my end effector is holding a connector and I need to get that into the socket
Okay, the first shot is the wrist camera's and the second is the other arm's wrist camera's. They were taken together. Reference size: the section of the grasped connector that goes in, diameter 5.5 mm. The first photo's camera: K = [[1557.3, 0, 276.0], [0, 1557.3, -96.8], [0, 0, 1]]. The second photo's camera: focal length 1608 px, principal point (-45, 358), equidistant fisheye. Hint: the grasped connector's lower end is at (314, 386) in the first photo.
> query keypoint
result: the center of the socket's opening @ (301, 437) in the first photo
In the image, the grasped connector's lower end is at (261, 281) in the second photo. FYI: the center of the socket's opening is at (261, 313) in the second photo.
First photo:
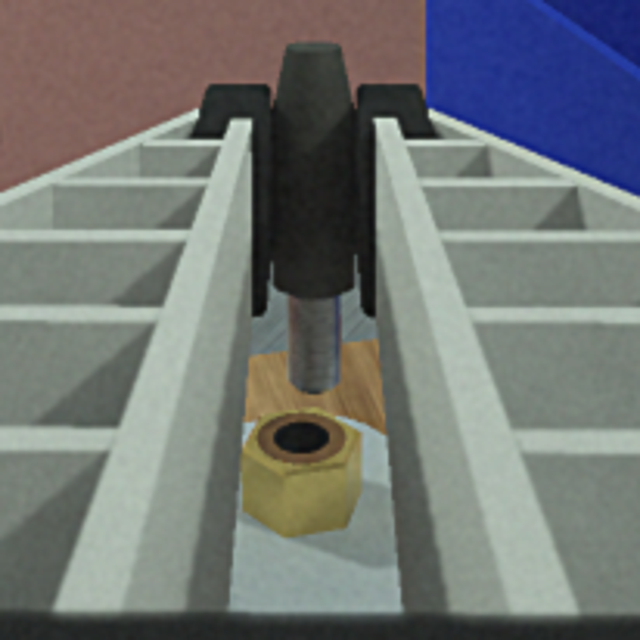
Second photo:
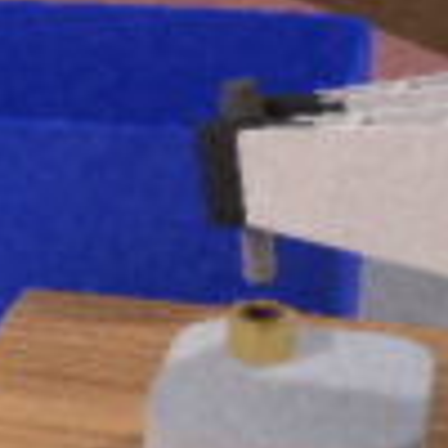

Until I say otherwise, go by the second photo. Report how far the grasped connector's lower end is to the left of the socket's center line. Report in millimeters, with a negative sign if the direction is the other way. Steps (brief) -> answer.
Lower end at (261, 281), socket at (261, 313)
Gap along the axis ≈ 5.4 mm
Pushed straight in, it lands at (260, 309)
Its miss has a component of 0.8 px to the left
Scale that way ≈ 5.66 px/mm
Offset = 0.8 / 5.66 = 0.1 mm
Answer: 0.1

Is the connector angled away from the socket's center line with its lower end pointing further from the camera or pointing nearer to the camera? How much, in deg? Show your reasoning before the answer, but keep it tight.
If it were straight, the connector would be seen about 66° from end-on
It's seen about 70° from end-on
Its back end leans 70 - 66 = 4° further from the camera, so its lower end points nearer to the camera
Answer: Nearer, 4°

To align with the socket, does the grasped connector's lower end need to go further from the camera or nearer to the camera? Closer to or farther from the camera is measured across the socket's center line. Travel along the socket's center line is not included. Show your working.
The second photo: lower end at (261, 281), socket at (261, 313)
The first photo: lower end at (314, 386), socket at (301, 437)
Let g be the gap along the axis, d the offset away from the second photo's camera, and s the offset to the right in the second photo
s ≈ -0.1 mm
In the second photo it looks 5.6 mm out along the axis: 0.91 g + 0.42 d = 5.6
In the first photo it looks 1.4 mm across the axis (right is positive): 0.93 d + 0.38 s = 1.4
Solving: g = 5.4 mm, d = 1.5 mm
Answer: Nearer

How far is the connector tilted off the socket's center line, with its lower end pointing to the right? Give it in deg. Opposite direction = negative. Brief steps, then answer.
Lower end at (261, 281)
30 mm back along its center line: (242, 114)
If it were straight, that would be at (265, 117)
The difference has a component of 23.2 px to the left
At about 5.91 px/mm, that's 23.2 / 5.91 = 3.9 mm
Its back end leans asin(3.9 / 30) = 7° that way, so its lower end points to the right
Answer: 7
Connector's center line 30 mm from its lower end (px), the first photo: (313, 100)
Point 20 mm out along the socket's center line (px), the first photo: (298, 261)
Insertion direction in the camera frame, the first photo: [0.02, 0.97, 0.24]
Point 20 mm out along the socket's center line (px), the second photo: (264, 206)
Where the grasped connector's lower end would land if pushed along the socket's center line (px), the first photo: (315, 433)

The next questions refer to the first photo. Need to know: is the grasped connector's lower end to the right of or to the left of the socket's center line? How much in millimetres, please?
Right, 1.4 mm

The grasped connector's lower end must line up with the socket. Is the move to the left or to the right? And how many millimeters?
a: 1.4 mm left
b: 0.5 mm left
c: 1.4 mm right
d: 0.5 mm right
a
